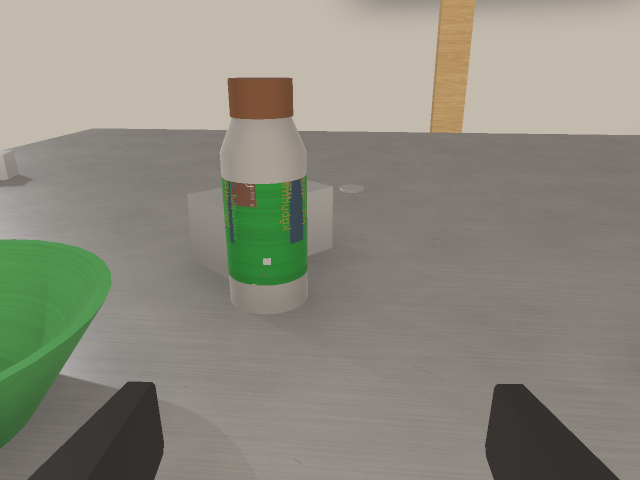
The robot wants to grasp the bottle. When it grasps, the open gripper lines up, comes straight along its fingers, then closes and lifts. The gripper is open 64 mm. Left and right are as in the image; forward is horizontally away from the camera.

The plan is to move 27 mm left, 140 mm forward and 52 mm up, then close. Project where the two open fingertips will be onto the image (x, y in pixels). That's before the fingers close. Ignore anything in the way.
(185, 92) and (333, 92)

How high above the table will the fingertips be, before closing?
99 mm

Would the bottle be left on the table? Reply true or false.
false
